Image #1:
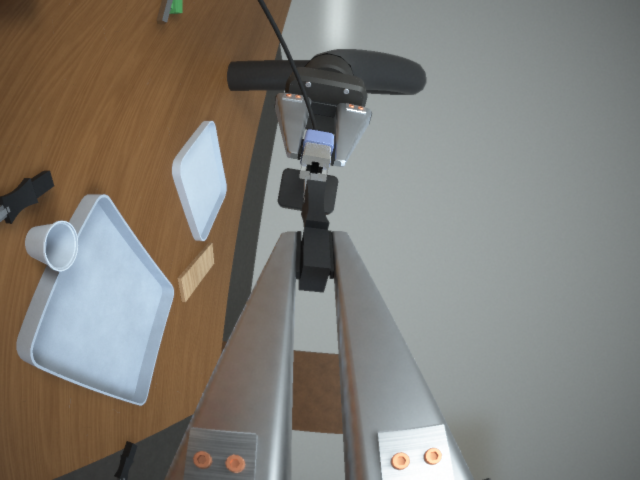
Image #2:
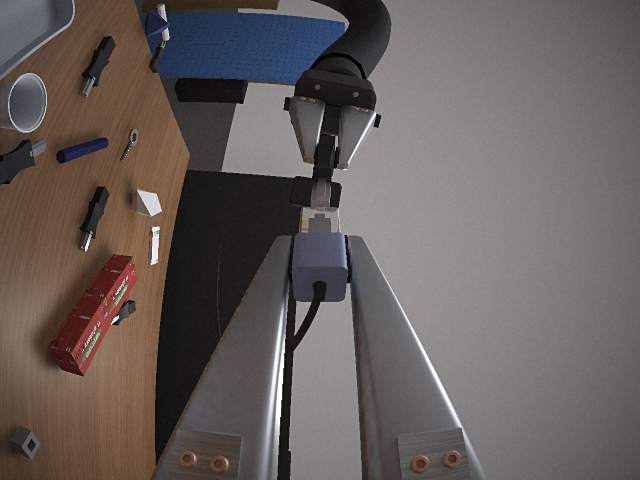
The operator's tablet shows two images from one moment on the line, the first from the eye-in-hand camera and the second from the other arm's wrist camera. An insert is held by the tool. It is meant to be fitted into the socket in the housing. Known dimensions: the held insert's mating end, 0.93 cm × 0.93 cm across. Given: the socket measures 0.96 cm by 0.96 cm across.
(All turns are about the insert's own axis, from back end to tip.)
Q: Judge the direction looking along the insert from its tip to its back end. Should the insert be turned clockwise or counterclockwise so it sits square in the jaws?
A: Clockwise
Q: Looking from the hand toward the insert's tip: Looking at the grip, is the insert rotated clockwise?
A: Yes
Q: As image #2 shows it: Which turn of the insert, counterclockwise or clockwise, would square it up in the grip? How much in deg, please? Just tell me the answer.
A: Clockwise, 10°
